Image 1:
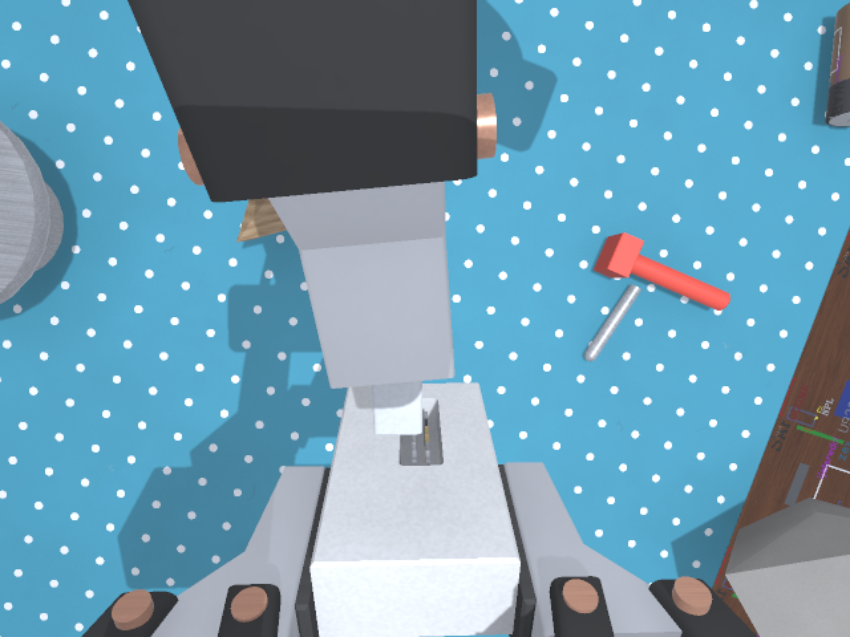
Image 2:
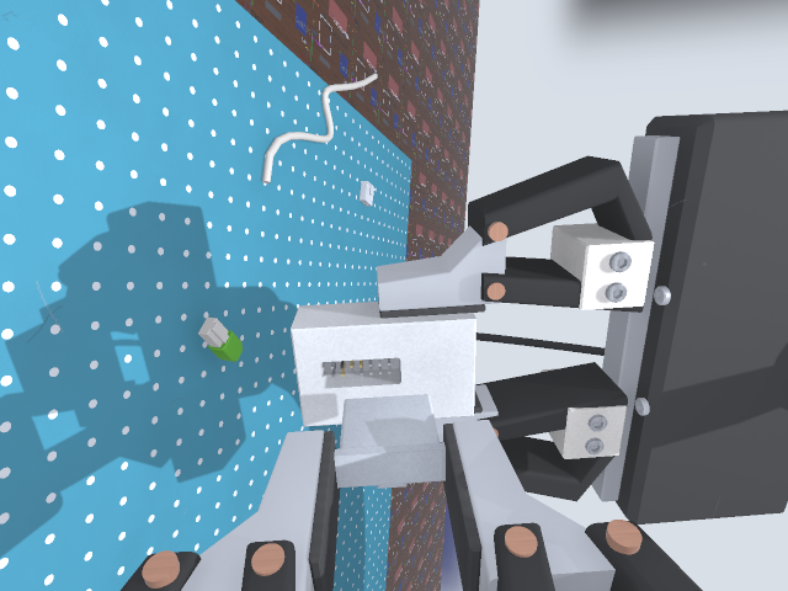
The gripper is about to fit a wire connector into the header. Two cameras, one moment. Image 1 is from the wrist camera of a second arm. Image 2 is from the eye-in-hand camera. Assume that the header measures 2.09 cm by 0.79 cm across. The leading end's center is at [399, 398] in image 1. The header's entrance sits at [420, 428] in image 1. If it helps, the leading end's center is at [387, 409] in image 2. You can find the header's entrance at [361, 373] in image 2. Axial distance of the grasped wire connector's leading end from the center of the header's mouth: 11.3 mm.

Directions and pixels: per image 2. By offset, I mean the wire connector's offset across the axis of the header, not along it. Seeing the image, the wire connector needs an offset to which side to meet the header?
The left
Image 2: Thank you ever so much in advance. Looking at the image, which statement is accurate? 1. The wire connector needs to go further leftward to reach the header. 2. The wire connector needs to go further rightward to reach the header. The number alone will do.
1
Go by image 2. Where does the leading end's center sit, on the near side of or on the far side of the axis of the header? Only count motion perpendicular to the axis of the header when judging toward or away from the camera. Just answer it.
far side
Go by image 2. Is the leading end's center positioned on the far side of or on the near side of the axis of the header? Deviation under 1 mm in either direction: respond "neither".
far side
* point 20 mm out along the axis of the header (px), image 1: [419, 336]
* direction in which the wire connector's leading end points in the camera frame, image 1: [0.00, 0.91, 0.42]
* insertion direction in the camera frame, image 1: [0.00, 0.91, 0.42]
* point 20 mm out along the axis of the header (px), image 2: [359, 420]
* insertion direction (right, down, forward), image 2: [-0.05, -0.36, 0.93]
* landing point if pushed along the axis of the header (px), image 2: [386, 383]
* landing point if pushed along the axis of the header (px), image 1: [400, 450]
